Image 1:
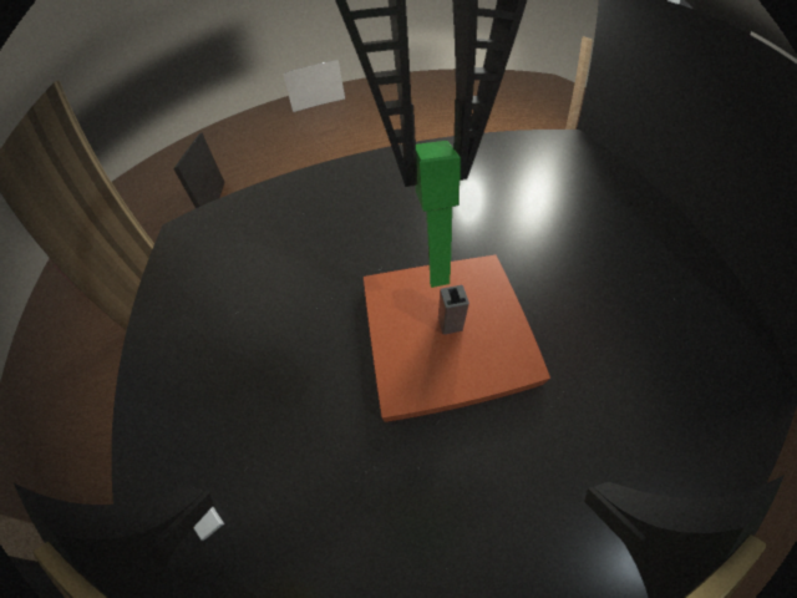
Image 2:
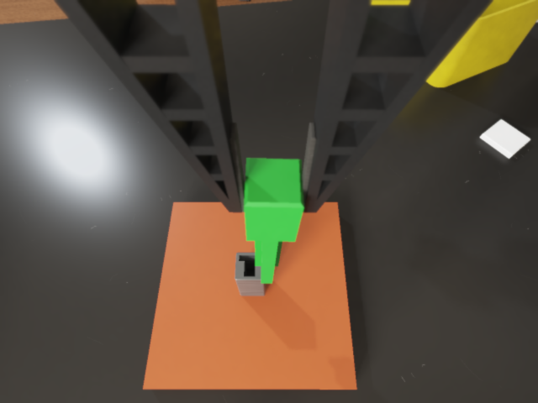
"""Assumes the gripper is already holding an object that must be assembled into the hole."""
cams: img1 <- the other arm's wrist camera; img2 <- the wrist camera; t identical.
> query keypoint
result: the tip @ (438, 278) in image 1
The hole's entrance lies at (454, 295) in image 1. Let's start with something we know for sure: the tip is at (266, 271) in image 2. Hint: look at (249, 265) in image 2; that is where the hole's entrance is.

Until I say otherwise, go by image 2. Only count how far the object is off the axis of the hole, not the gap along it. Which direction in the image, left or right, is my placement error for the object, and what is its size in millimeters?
Right, 9.1 mm

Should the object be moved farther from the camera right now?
Yes

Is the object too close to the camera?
Yes.
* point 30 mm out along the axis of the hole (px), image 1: (458, 266)
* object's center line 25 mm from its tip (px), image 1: (437, 252)
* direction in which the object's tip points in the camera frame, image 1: [0.12, 0.57, 0.81]
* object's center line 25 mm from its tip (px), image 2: (268, 255)
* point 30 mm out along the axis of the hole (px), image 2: (246, 246)
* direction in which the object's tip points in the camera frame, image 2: [-0.04, 0.48, 0.87]
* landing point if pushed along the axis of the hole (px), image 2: (267, 278)
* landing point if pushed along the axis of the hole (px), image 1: (437, 289)

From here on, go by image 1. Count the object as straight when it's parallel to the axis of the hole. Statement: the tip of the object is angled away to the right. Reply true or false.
true
